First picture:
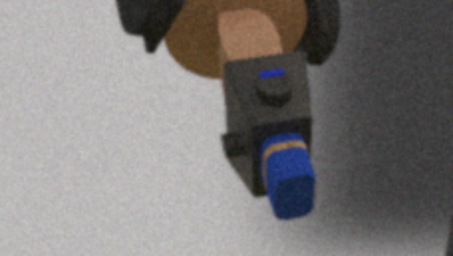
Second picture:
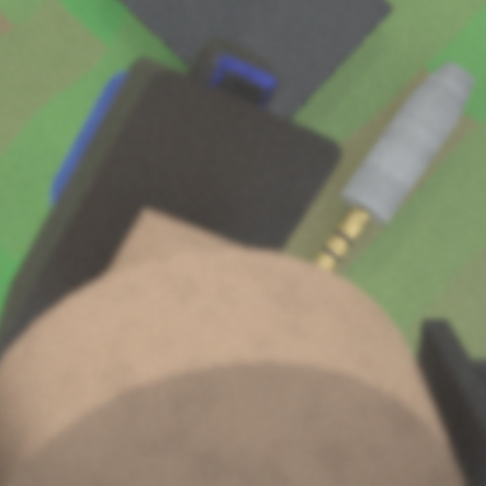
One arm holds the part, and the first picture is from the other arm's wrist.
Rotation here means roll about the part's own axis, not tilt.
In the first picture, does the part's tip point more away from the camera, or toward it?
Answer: Toward
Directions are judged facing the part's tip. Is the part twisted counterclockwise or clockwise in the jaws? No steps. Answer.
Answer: Counterclockwise
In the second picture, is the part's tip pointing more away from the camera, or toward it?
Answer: Away
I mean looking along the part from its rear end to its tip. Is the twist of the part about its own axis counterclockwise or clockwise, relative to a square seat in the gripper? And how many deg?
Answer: Clockwise, 23.9°
